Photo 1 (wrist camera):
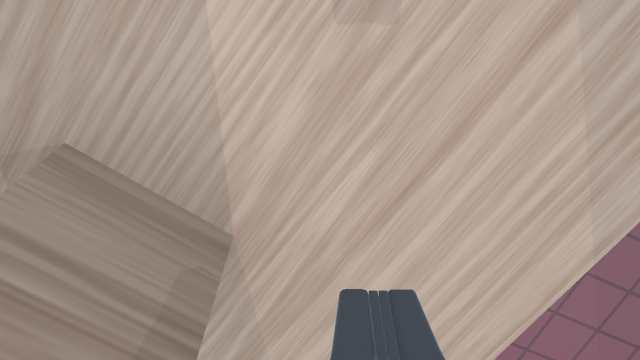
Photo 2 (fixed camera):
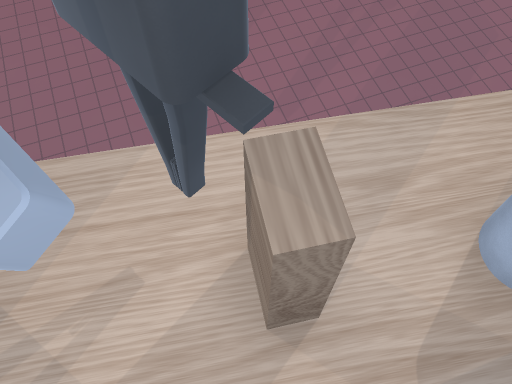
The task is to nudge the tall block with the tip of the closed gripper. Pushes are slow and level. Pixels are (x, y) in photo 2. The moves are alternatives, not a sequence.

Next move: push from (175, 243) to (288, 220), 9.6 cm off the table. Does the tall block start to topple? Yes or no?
Yes

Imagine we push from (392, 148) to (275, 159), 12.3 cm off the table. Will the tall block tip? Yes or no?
Yes
